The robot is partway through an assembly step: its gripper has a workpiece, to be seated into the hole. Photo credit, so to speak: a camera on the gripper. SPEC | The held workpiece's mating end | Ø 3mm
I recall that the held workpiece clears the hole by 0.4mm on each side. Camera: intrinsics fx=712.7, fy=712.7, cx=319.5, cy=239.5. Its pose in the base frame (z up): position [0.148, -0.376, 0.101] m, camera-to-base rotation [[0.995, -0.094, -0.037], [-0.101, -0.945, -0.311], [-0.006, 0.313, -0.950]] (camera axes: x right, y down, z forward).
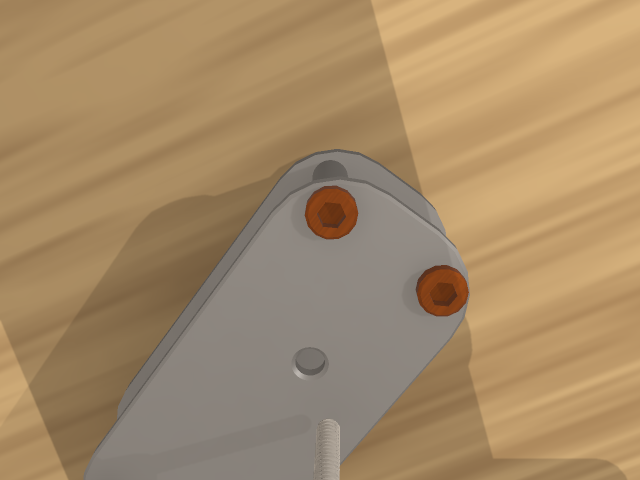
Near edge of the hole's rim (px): [310, 350]
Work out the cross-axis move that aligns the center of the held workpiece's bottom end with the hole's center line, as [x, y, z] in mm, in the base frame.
[-1.6, 7.6, 0.0]
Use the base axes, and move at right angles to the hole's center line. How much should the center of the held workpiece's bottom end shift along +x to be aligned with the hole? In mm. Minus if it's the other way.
-1.6
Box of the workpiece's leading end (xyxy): [317, 417, 339, 438]
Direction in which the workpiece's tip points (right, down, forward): [0.03, -0.24, 0.97]
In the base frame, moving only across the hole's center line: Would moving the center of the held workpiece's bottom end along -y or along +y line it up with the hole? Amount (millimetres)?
7.6 mm +y
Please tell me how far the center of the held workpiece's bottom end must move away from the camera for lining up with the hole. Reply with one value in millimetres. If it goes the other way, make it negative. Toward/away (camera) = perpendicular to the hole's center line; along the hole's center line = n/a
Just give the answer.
-7.4
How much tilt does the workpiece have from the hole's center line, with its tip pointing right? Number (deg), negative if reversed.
+2
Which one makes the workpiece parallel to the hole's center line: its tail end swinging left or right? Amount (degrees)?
2° right
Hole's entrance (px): [310, 364]
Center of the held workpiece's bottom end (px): [328, 428]
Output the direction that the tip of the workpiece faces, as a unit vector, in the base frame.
[0.02, -0.08, -1.00]
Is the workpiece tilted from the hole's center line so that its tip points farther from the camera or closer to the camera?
Farther
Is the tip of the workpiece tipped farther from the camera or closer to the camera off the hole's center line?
Farther
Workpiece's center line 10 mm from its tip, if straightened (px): [328, 478]
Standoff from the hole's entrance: 3.1 mm
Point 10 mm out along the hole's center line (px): [308, 406]
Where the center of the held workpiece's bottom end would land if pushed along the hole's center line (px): [328, 414]
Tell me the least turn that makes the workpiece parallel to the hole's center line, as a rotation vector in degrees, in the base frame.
[5, 1, 0]
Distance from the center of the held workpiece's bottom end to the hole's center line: 7.8 mm
